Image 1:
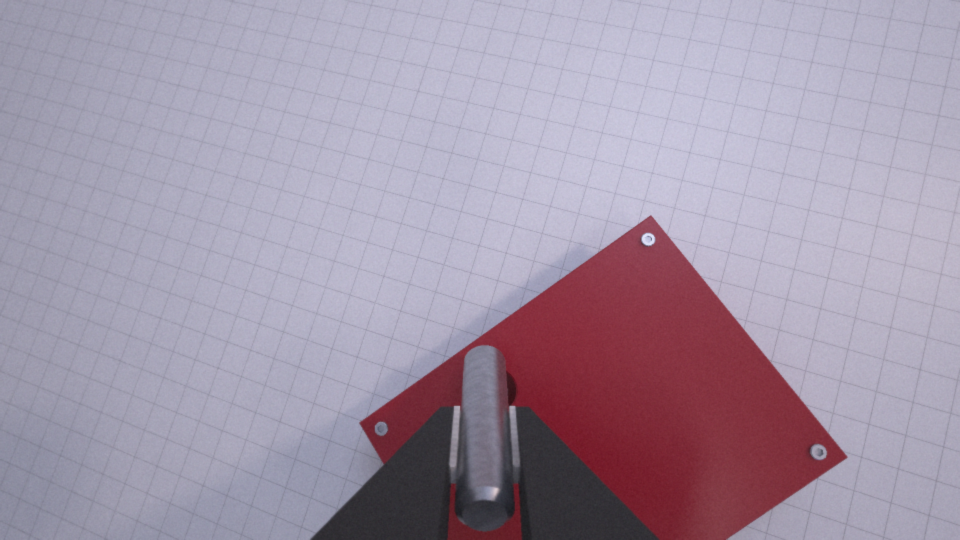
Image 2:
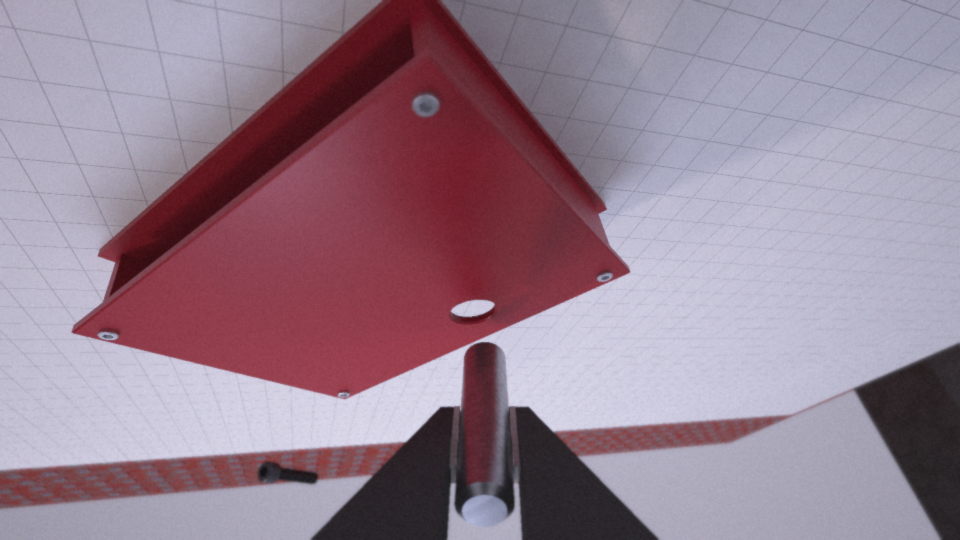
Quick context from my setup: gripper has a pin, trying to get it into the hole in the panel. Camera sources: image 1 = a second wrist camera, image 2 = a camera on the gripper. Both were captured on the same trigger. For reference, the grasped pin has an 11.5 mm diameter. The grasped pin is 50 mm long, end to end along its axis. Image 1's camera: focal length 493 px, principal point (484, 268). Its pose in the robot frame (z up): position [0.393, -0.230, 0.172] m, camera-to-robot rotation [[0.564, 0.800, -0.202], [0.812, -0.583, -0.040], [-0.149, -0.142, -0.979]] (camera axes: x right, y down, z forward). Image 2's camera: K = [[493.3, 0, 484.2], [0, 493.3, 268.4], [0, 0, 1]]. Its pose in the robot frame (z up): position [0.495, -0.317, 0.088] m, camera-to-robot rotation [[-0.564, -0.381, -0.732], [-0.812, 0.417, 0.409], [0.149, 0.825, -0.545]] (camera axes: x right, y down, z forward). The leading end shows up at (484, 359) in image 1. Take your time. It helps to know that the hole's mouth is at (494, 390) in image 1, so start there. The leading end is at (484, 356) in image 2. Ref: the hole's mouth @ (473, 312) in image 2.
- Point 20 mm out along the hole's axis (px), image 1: (484, 398)
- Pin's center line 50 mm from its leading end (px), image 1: (484, 513)
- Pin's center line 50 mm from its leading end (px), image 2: (484, 509)
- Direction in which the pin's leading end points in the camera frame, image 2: [0.00, -0.41, 0.91]
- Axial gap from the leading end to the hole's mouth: 9.1 mm
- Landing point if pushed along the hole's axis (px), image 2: (480, 327)
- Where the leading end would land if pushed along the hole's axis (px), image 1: (489, 358)
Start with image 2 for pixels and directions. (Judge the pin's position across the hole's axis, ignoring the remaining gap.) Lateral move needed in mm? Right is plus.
-1.1 mm
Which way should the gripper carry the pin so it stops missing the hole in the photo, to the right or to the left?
It should carry it to the left.
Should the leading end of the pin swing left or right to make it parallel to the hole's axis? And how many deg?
Left, 5°
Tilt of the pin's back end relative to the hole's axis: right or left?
Left
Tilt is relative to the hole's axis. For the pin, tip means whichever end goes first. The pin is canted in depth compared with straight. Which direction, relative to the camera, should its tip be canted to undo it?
Toward the camera
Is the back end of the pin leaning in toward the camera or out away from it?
toward
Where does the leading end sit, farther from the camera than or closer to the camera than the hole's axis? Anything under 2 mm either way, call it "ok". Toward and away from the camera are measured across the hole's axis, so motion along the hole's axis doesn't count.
Farther
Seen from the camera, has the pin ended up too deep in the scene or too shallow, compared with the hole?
Too deep
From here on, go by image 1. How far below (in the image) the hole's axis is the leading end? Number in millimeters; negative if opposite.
-9.3
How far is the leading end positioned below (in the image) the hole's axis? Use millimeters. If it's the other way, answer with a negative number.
-9.3
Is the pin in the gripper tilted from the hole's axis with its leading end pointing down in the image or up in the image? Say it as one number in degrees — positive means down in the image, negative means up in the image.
-32
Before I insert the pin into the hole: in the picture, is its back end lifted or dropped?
Dropped
